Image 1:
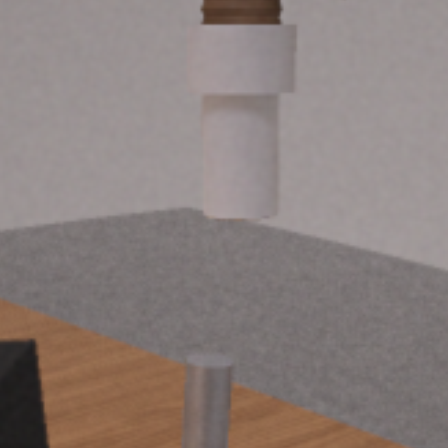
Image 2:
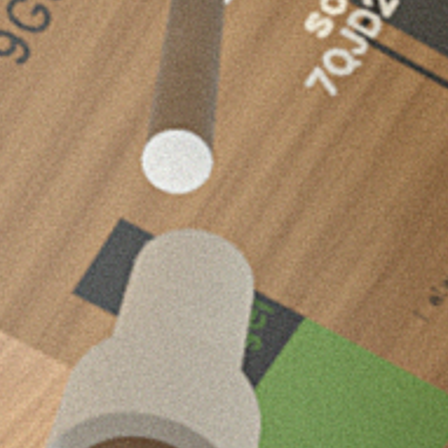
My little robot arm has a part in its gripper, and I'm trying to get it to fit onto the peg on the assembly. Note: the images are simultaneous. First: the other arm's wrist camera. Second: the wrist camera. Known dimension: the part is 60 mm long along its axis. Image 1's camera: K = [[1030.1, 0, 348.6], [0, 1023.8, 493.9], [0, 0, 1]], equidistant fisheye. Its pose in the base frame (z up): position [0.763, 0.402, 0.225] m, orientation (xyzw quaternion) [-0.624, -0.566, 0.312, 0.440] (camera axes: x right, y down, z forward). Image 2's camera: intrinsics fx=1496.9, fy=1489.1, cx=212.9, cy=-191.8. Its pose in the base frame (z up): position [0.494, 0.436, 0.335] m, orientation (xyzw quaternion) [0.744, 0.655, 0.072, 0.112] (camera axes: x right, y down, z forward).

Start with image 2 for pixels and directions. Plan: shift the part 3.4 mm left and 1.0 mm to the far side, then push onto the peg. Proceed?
No. Swing the part's back end 4.8° right, pivoting on its leading end. Then make that move, and push it straight on.
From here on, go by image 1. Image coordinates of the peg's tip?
[209, 360]
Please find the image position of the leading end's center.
[240, 214]
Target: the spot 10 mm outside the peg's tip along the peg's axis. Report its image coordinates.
[213, 308]
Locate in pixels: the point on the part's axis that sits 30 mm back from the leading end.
[241, 45]
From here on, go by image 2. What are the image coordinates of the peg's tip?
[177, 161]
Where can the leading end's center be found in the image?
[193, 281]
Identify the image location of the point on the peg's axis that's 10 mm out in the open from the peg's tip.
[171, 202]
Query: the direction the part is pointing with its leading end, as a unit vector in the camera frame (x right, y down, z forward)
[0.12, -0.27, 0.95]
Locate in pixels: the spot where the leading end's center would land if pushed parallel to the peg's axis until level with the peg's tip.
[205, 157]
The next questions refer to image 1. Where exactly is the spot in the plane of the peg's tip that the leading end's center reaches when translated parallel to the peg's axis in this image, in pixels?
[229, 360]
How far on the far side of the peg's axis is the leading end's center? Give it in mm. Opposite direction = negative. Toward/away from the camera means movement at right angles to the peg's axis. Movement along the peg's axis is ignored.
0.4
